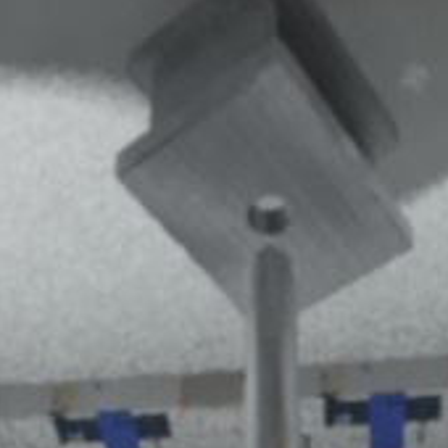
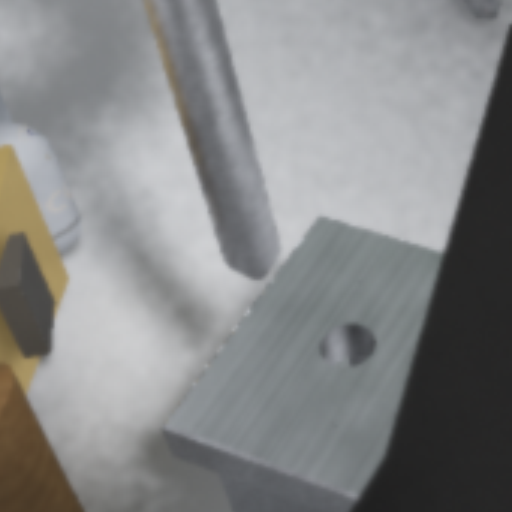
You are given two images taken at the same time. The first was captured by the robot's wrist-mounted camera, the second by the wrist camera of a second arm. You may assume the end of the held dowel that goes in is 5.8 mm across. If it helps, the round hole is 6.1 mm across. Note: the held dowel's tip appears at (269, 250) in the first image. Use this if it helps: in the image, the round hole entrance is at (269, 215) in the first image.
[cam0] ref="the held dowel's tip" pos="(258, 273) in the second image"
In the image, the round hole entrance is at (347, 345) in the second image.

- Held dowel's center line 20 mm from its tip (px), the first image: (271, 366)
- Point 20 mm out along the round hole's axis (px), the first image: (271, 315)
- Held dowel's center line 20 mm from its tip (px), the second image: (216, 127)
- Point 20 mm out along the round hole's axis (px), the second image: (319, 221)
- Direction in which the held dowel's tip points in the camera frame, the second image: [0.03, 0.71, 0.70]
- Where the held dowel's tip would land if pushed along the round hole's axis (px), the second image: (287, 375)
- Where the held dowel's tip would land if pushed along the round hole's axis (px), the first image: (267, 167)

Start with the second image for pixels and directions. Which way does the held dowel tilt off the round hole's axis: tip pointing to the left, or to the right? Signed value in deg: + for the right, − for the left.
0.0

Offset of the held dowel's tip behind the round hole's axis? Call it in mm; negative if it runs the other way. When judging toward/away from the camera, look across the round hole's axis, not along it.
-2

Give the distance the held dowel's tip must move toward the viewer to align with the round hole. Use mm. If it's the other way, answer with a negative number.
-2

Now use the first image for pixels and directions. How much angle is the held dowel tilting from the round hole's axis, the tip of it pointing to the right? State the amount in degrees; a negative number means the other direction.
0.0
